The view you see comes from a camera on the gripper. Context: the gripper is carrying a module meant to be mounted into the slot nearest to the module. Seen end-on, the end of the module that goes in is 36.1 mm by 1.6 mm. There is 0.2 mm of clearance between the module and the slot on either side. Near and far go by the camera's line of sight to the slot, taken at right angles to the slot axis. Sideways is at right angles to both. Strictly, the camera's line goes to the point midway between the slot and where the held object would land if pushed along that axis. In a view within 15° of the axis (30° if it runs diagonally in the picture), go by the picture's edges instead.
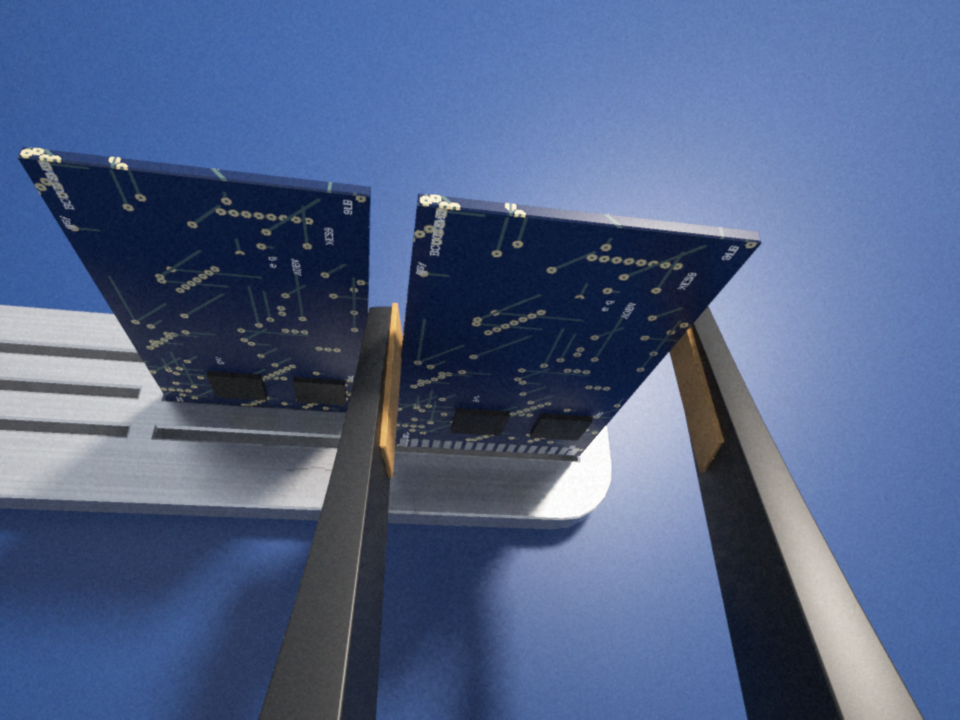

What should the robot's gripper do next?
It's lined up and straight, so push it straight in.

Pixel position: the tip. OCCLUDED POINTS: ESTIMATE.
(487, 447)

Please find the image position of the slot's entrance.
(486, 450)

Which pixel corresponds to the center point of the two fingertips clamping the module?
(536, 319)

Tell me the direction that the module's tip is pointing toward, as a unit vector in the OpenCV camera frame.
[-0.16, 0.47, 0.87]

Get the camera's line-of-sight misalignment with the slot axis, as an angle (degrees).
23.5°

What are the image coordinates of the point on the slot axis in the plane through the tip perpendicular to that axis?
(487, 447)

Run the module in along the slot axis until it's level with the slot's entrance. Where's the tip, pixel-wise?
(486, 450)

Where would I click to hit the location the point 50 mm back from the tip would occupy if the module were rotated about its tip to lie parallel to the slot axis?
(561, 294)
